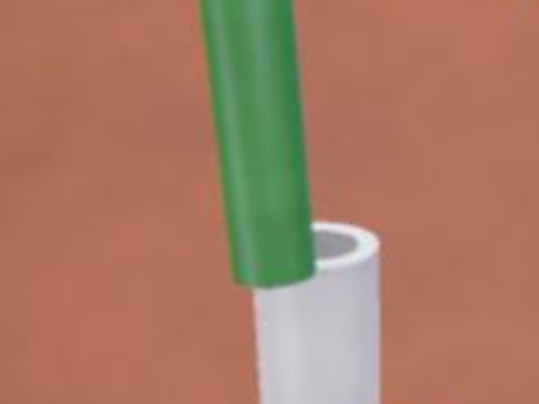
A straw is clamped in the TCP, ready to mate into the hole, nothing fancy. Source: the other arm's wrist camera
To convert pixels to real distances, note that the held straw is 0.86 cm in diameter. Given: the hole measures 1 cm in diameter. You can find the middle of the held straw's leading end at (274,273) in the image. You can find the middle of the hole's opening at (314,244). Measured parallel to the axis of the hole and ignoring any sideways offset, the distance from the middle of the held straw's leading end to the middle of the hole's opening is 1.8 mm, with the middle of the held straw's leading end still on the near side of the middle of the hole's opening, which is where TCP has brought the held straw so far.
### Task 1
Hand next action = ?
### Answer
Swing the straw's rear end 3 degrees right and 2 degrees toward the camera, pivoting on its leading end. Shift the straw 4.4 mm right and 12.8 mm away from the camera. Then push it straight in.
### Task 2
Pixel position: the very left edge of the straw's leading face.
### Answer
(231,277)
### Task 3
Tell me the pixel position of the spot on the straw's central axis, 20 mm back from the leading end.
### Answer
(253,70)
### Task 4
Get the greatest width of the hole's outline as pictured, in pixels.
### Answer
90 px
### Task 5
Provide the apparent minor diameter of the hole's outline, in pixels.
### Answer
31 px
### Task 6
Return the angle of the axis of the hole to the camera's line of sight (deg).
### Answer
70 degrees
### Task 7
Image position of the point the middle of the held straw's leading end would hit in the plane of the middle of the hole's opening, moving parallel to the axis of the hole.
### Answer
(275,290)
